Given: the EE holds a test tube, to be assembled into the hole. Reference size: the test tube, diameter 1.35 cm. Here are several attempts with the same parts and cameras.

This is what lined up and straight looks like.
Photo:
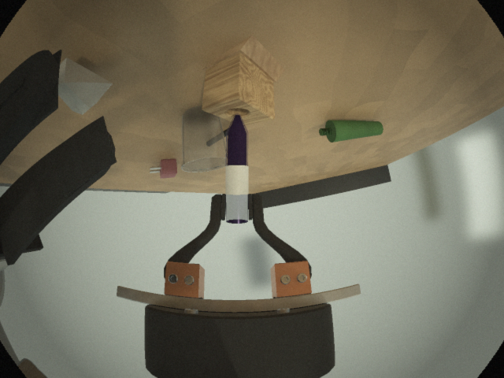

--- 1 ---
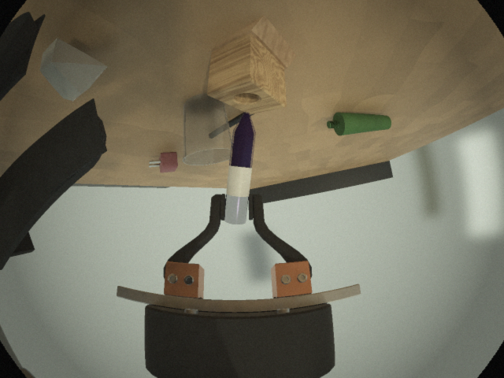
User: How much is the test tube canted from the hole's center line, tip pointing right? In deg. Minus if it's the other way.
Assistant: 6
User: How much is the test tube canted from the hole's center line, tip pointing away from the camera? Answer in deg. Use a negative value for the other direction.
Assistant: -5
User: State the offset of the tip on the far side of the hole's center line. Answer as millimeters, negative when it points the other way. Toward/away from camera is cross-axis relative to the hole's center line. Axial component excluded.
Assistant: 7.6
